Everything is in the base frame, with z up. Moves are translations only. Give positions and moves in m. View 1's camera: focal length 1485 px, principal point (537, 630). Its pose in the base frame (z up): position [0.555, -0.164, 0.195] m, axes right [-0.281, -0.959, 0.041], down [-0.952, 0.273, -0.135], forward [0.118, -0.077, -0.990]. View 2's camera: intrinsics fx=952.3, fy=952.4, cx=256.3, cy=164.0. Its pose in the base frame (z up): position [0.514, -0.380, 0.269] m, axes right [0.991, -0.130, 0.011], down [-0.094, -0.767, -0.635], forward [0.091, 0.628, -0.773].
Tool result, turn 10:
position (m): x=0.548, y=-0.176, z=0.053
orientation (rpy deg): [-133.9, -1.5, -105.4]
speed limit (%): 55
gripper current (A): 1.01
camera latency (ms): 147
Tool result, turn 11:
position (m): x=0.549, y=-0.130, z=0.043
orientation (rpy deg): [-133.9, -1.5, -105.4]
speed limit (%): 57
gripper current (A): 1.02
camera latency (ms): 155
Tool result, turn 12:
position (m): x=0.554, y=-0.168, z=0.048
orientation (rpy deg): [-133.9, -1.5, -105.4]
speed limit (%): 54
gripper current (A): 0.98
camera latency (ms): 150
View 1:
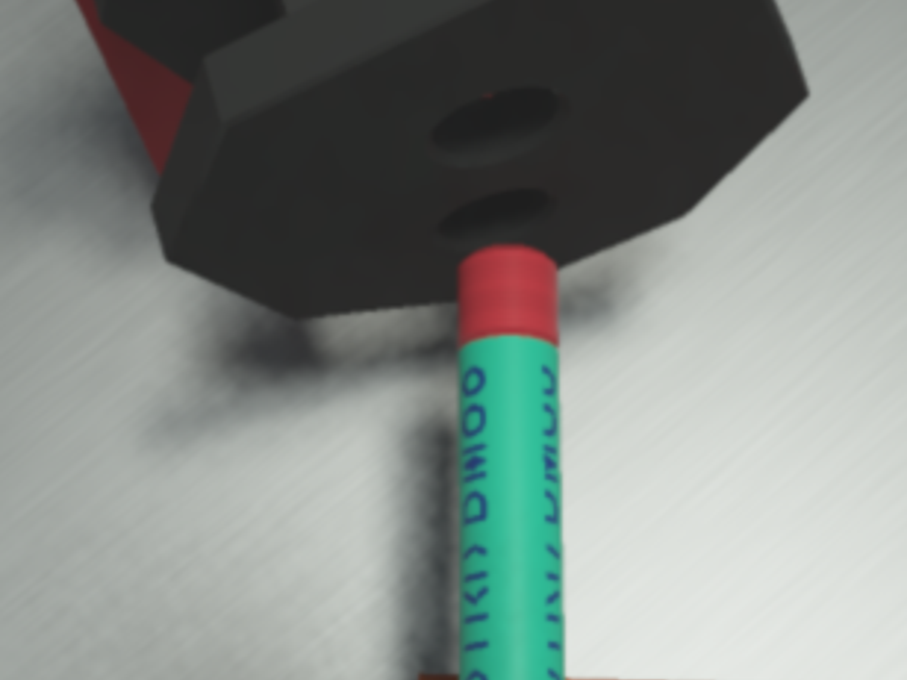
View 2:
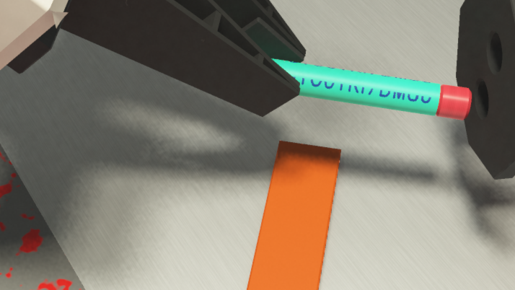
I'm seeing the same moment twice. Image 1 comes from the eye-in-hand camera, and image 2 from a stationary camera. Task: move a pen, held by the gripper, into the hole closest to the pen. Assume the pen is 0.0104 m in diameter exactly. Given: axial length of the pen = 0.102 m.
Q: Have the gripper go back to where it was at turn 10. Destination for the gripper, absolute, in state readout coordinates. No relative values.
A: x=0.548, y=-0.176, z=0.053
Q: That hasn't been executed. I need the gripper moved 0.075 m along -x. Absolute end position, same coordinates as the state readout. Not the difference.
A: x=0.479, y=-0.168, z=0.048
